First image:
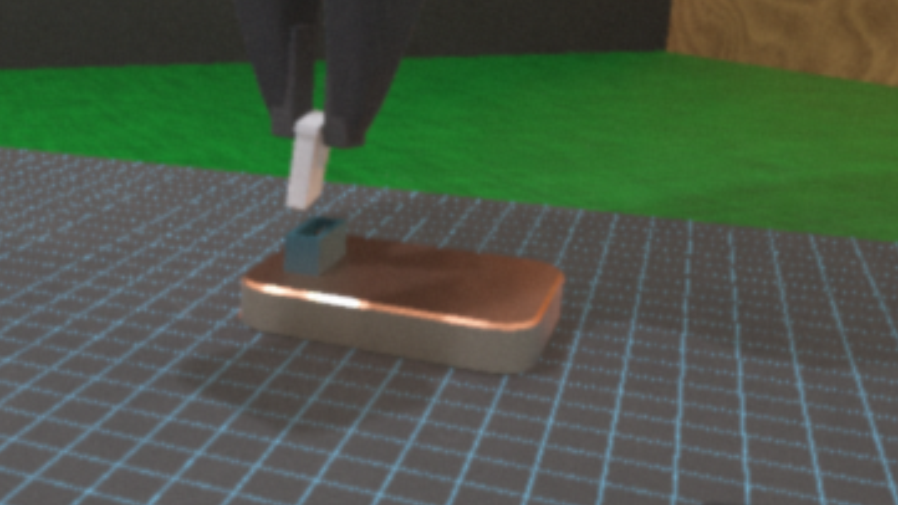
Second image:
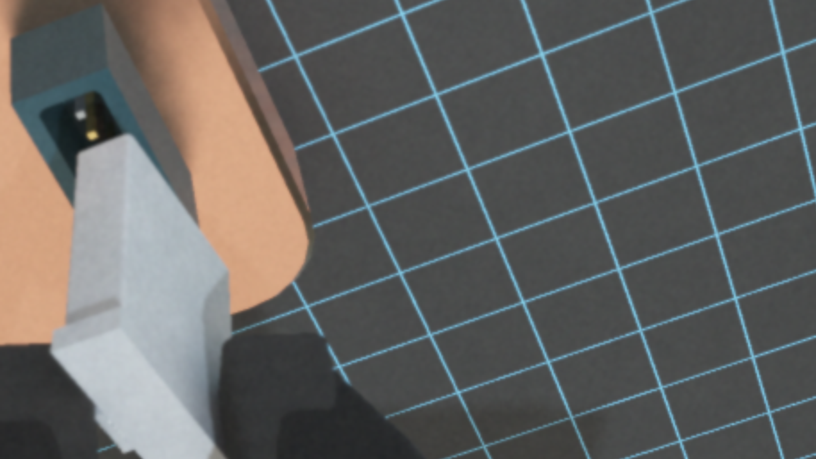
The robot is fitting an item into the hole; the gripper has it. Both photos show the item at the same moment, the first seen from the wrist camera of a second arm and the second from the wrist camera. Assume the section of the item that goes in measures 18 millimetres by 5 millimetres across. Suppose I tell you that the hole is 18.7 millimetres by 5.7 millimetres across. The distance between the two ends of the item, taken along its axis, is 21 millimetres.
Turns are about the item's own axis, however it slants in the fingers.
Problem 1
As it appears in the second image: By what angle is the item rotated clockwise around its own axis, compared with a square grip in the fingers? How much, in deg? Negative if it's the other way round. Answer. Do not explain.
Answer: -30
